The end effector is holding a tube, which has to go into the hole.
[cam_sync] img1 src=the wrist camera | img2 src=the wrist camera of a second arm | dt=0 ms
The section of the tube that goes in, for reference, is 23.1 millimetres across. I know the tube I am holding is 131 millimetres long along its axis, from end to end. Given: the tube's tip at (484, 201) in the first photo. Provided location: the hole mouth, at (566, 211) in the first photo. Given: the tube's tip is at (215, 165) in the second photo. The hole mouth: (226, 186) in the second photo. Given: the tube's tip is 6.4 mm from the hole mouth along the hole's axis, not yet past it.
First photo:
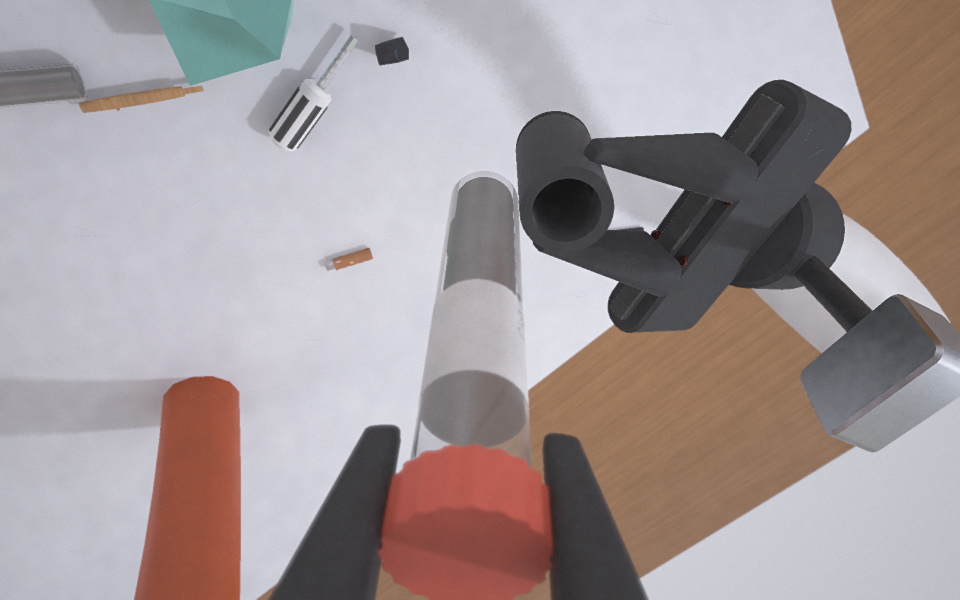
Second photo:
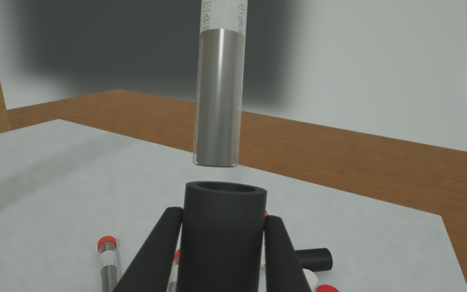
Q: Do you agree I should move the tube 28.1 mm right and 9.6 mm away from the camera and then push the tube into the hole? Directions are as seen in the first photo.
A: Not yet. Swing the tube's tail end 2 degrees towards the camera, pivoting on its tip. Then make that move, and slide it straight in.
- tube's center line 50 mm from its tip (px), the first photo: (480, 283)
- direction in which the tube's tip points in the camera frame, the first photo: [0.03, -0.58, 0.81]
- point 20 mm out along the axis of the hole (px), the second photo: (231, 138)
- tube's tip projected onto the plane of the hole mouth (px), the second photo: (214, 178)
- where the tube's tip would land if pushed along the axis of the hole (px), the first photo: (484, 193)
